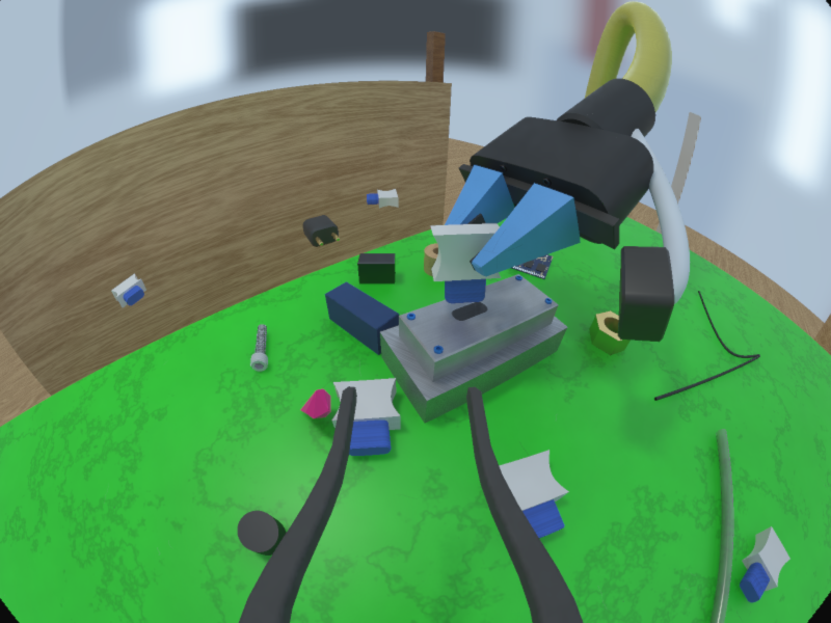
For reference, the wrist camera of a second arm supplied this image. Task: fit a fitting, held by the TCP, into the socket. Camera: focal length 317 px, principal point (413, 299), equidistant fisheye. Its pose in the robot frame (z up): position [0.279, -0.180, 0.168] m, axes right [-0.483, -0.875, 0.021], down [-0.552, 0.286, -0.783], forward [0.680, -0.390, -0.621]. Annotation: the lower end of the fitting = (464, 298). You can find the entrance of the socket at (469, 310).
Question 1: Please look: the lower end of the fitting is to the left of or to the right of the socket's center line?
left
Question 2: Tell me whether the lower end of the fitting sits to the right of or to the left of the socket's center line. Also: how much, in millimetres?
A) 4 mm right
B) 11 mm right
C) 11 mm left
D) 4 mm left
D
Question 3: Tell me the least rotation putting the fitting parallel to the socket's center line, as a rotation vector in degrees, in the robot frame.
[0, -8, 0]
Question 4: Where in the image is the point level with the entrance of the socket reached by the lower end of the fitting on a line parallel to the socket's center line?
(462, 310)
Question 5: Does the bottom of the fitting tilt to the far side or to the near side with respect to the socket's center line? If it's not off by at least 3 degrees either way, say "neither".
near side
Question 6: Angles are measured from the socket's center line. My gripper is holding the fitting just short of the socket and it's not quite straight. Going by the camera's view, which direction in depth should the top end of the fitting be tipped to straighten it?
Toward the camera
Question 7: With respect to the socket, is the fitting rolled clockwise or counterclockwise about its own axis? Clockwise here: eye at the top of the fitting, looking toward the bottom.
clockwise
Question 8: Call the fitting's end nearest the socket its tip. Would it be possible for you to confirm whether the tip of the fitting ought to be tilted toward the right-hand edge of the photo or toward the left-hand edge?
It ought to be tilted toward the left-hand edge.
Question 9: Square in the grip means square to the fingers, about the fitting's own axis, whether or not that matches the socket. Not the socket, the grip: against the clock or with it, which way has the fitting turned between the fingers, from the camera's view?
with
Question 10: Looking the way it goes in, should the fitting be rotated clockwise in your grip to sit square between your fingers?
No
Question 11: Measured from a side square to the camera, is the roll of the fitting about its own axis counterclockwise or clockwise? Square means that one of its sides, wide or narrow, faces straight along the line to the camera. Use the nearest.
counterclockwise
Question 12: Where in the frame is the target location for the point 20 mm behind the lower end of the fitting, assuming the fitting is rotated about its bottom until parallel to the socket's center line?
(468, 270)
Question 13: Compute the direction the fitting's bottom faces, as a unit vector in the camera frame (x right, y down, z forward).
[0.05, 0.85, 0.52]
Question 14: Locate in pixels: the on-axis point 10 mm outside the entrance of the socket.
(472, 298)
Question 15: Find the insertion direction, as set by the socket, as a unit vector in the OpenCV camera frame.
[-0.02, 0.78, 0.62]
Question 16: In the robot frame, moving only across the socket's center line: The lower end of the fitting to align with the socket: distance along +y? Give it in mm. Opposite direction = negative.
-4
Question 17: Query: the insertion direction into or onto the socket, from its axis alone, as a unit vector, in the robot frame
[0.00, 0.00, -1.00]
